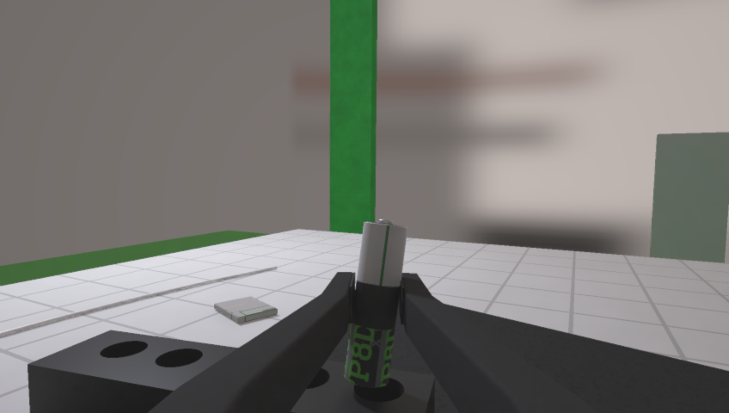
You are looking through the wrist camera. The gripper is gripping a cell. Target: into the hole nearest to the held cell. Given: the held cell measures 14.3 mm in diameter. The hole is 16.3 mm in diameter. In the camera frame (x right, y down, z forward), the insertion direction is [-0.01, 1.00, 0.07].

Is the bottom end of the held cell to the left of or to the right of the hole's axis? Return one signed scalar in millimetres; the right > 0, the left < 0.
-4
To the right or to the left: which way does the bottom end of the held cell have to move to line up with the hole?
Right
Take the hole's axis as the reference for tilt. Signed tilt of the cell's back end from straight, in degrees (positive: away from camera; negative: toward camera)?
+7°
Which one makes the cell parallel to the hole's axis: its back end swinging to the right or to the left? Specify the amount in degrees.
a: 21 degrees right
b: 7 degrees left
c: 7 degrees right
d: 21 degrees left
b
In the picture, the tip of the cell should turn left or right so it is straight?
right
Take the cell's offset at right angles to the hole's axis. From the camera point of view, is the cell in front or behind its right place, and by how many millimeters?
In front, 1 mm
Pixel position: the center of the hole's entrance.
x=378, y=388
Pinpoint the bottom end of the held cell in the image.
x=366, y=379
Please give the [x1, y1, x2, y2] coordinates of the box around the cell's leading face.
[343, 371, 388, 388]
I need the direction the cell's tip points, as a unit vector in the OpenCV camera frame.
[-0.13, 0.99, -0.05]
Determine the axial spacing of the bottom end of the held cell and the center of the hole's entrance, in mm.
3
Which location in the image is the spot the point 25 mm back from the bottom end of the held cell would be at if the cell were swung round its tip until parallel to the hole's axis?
x=366, y=302
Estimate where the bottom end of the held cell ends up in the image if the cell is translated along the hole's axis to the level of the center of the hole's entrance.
x=366, y=389
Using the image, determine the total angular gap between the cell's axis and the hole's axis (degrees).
10
